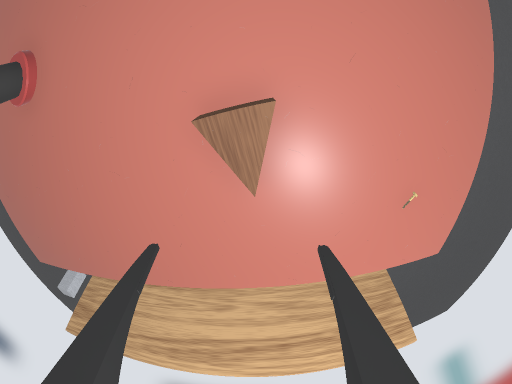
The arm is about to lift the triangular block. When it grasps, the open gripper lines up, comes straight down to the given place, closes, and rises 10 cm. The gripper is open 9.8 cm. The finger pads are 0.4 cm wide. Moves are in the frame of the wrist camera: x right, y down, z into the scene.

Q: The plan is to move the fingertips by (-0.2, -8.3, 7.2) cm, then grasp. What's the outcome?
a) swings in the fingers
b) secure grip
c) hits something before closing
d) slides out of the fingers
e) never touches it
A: b
